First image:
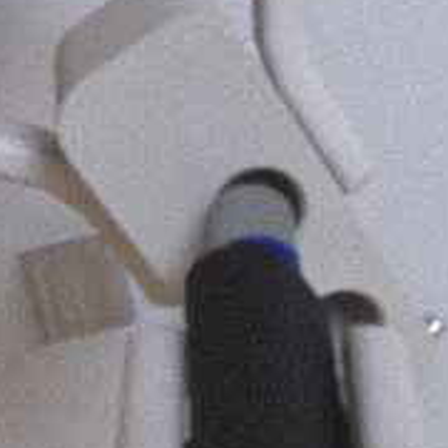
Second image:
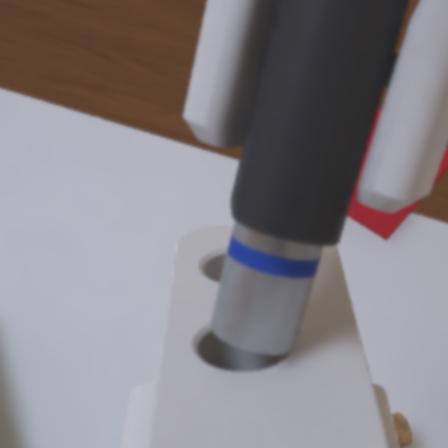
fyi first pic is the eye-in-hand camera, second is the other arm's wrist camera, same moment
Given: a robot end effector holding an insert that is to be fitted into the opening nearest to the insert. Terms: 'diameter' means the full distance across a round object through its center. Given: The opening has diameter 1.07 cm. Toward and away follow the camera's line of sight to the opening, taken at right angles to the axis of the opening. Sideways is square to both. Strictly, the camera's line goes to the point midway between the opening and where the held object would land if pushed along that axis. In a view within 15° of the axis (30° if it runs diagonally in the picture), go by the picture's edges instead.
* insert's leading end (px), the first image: (248, 217)
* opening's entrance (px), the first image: (259, 213)
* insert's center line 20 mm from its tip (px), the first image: (261, 341)
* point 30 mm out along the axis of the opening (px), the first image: (317, 339)
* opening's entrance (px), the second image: (242, 343)
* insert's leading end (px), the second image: (252, 335)
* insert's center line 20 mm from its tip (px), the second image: (296, 168)
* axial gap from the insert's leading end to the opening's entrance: 1.8 mm
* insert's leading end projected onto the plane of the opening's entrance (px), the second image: (252, 348)
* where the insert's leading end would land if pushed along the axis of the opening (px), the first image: (246, 211)

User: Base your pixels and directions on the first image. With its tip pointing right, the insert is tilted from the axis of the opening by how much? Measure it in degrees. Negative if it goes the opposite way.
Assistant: +11

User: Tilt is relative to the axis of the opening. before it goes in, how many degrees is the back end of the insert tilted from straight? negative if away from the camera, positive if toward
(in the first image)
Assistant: -12°

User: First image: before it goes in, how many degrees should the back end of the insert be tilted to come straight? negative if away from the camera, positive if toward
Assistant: +12°

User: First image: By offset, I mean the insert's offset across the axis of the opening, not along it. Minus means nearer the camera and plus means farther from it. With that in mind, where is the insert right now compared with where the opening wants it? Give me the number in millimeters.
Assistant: -0.9 mm

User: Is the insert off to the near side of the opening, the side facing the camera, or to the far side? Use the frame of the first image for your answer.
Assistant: near

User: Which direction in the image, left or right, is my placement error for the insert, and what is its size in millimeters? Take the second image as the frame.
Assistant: Right, 1.2 mm

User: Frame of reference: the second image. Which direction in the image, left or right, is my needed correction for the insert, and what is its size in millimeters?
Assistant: Left, 1.2 mm
